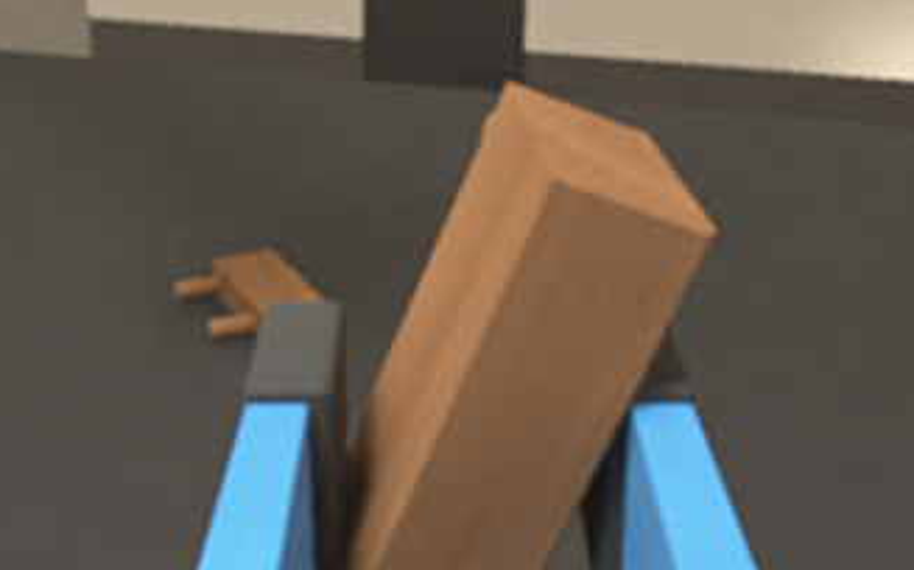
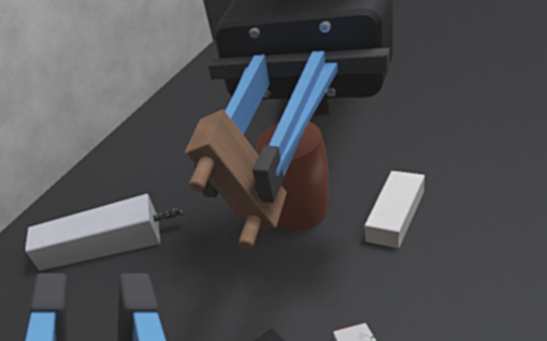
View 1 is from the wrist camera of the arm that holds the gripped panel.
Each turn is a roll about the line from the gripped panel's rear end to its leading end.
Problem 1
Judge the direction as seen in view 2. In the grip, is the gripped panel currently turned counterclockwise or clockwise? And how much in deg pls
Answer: counterclockwise, 22°

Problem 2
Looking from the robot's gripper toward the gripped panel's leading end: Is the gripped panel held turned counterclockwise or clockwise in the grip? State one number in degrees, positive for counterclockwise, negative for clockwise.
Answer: -22

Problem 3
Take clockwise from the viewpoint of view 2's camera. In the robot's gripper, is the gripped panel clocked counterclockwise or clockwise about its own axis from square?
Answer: counterclockwise

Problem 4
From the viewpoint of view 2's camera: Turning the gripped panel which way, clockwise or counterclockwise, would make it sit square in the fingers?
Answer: clockwise

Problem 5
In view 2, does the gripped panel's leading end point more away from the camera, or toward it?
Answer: toward
